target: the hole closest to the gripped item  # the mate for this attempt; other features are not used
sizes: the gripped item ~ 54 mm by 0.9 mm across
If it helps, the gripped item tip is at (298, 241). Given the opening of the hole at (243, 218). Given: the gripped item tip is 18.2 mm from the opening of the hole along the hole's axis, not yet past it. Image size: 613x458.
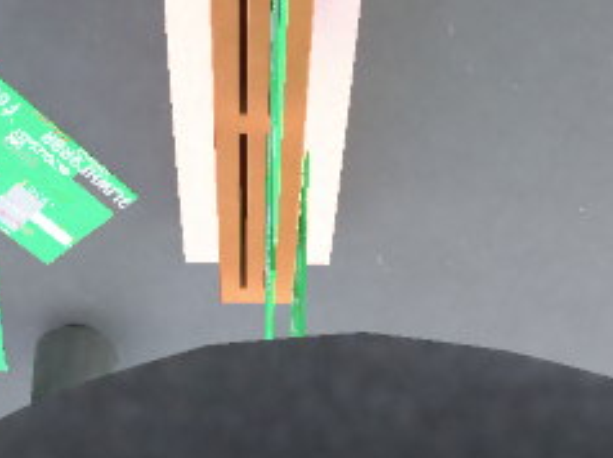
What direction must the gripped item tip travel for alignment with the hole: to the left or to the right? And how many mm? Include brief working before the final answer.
Tip at (298, 241), hole at (243, 218)
Gap along the axis ≈ 18.2 mm
Pushed straight in, it lands at (296, 199)
Its miss has a component of 53.2 px to the right
Scale that way ≈ 3.69 px/mm
Offset = 53.2 / 3.69 = 14.4 mm
Final answer: left, 14.4 mm
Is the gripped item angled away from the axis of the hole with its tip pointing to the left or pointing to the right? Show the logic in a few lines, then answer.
Tip at (298, 241)
30 mm back along its center line: (295, 327)
If it were straight, that would be at (303, 328)
The difference has a component of 7.8 px to the left
At about 4.58 px/mm, that's 7.8 / 4.58 = 1.7 mm
Its rear end leans asin(1.7 / 30) = 3° that way, so its tip points to the right
Final answer: right
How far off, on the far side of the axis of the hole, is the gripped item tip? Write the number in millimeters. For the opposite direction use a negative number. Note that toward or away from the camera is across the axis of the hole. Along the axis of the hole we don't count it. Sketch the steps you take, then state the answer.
Tip at (298, 241), hole at (243, 218)
Gap along the axis ≈ 18.2 mm
Pushed straight in, it lands at (296, 199)
Its miss has a component of 18.4 px nearer to the camera
Scale that way ≈ 2.87 px/mm
Offset = 18.4 / 2.87 = 6.4 mm
Final answer: -6.4
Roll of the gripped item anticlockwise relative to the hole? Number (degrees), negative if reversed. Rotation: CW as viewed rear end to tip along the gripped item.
-1
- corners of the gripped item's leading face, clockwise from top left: (304, 155), (308, 155), (293, 312), (290, 312)
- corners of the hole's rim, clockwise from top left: (239, 135), (246, 136), (246, 286), (240, 286)
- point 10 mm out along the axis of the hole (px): (242, 240)
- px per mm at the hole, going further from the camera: 2.8
